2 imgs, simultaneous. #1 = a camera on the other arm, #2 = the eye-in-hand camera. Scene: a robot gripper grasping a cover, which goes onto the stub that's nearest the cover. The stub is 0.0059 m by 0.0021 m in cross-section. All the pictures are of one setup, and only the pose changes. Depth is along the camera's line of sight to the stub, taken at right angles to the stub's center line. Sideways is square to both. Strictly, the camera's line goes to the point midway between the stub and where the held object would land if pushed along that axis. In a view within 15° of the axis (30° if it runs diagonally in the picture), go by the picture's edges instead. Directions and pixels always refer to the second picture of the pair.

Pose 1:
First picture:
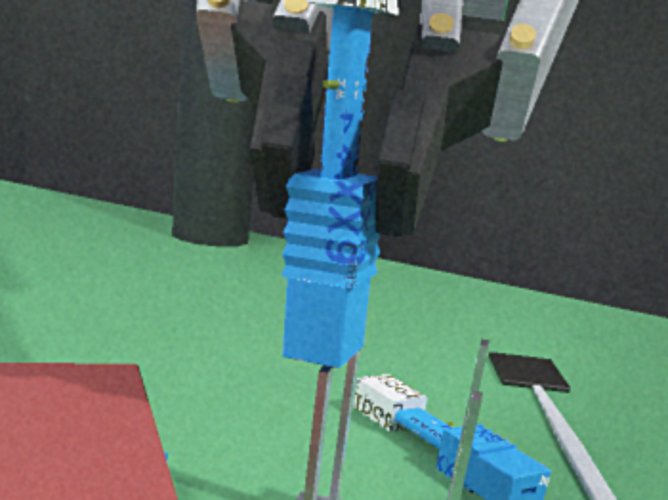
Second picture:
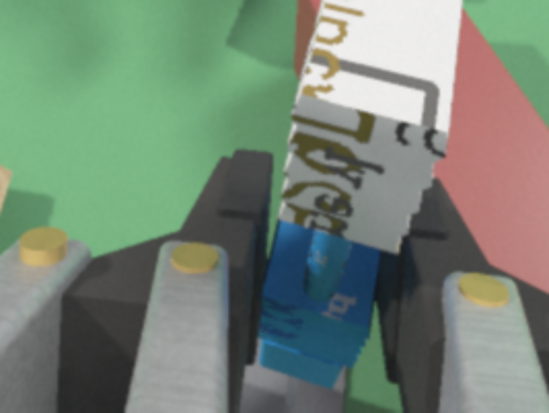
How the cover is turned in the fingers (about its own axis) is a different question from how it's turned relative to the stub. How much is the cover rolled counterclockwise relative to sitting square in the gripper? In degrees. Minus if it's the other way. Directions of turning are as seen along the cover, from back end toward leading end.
-9
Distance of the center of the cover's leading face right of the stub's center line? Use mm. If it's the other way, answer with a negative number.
0.9
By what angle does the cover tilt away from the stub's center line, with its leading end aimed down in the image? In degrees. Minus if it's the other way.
0
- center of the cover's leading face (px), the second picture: (306, 323)
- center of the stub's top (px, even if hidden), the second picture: (300, 322)
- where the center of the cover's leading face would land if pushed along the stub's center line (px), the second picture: (305, 328)

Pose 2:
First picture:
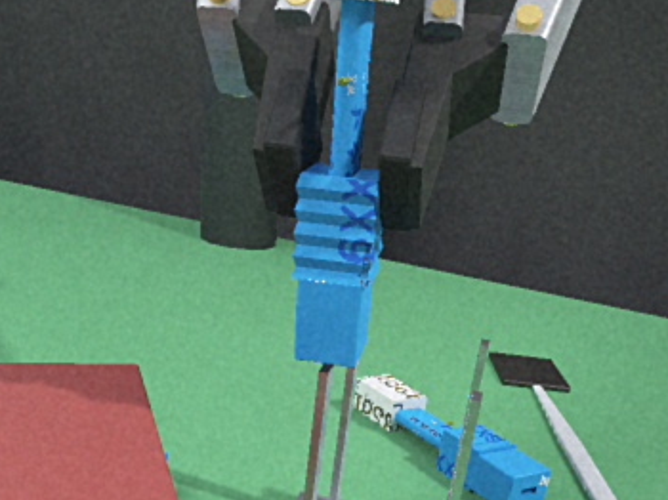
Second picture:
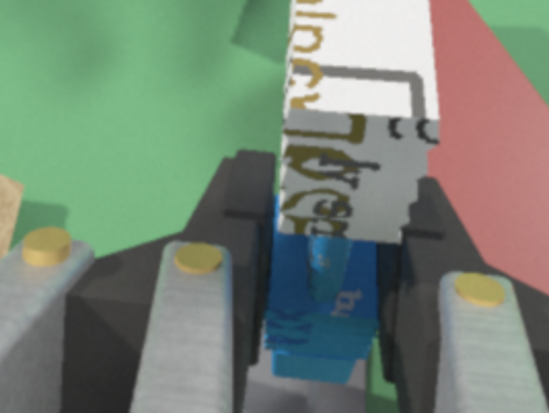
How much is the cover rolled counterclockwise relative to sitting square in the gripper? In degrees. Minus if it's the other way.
1
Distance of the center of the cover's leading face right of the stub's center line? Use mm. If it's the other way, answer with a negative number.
-0.6
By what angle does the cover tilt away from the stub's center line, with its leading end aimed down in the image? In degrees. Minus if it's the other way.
2
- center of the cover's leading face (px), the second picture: (311, 324)
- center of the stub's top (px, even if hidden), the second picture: (315, 337)
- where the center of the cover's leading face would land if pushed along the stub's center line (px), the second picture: (311, 329)

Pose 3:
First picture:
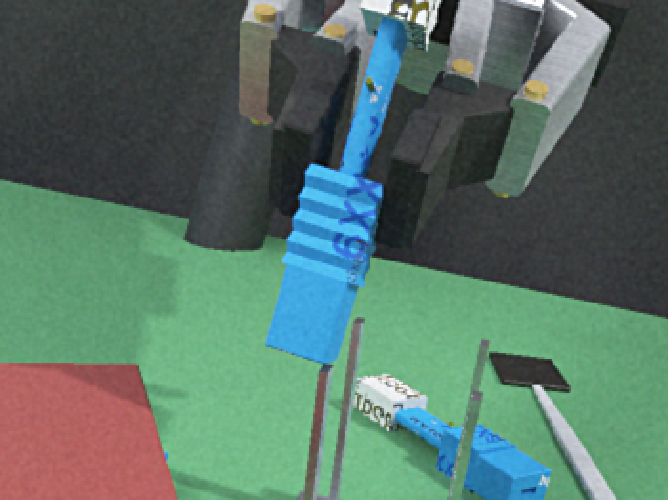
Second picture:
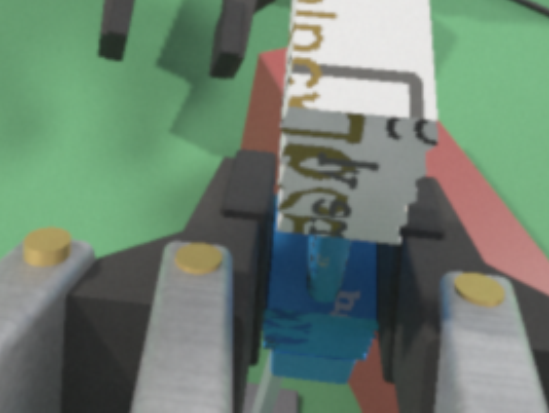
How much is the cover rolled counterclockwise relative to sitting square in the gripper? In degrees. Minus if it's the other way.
0
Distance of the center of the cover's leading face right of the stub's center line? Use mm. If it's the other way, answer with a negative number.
3.4
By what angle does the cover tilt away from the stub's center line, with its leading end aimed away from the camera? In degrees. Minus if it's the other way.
16
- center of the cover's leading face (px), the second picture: (311, 324)
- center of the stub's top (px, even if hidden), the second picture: (279, 353)
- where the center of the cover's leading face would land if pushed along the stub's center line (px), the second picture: (308, 334)

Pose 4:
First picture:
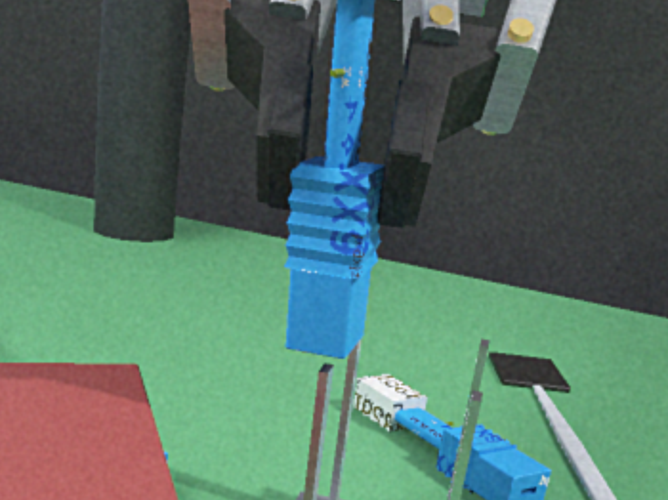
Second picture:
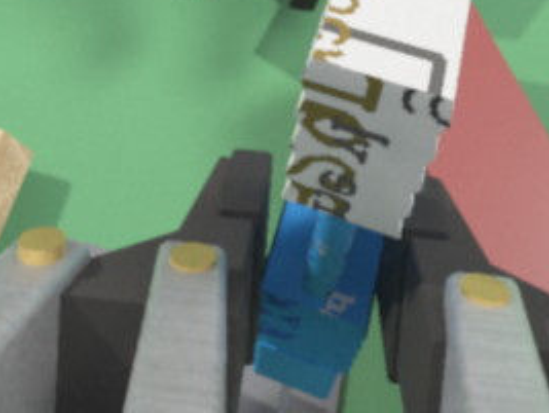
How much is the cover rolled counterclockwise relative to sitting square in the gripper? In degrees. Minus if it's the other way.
-12
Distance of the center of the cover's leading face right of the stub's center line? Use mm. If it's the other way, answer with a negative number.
0.7
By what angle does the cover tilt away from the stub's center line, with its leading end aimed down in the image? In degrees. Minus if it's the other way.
1
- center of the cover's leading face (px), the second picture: (302, 333)
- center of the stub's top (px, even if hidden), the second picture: (296, 334)
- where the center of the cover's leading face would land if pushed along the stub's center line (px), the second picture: (301, 341)
